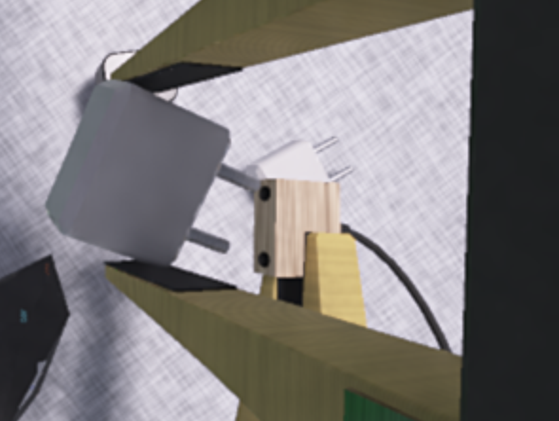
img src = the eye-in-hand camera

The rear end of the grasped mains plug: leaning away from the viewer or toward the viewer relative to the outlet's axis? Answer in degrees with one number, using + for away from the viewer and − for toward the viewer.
2.6
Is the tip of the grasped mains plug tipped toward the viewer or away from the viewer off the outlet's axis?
toward
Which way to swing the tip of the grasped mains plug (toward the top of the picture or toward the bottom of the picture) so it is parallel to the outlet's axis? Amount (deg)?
up, 16.3 deg
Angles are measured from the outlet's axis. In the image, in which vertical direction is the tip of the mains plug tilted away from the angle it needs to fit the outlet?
Down
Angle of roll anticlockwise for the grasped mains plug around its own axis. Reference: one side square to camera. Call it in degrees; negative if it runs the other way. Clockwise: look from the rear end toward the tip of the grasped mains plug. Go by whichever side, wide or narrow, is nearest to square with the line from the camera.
-3.8
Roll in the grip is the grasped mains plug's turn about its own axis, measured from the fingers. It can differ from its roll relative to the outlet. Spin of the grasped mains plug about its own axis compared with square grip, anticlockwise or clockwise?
clockwise
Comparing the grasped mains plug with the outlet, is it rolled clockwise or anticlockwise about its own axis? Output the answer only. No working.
clockwise
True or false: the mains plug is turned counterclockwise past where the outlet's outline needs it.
False
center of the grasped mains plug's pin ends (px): (241, 216)
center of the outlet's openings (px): (264, 226)
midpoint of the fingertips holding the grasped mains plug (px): (130, 176)
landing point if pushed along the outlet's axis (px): (269, 218)
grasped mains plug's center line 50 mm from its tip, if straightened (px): (79, 210)
